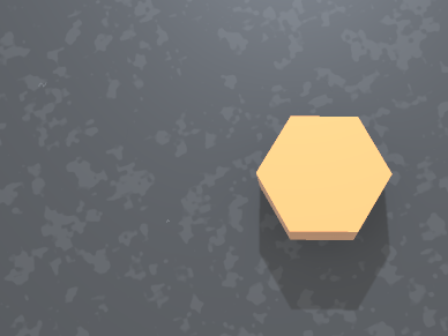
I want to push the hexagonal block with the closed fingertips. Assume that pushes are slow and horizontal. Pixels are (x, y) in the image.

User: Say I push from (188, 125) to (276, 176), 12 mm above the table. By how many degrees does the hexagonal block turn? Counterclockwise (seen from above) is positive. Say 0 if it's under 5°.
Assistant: 16
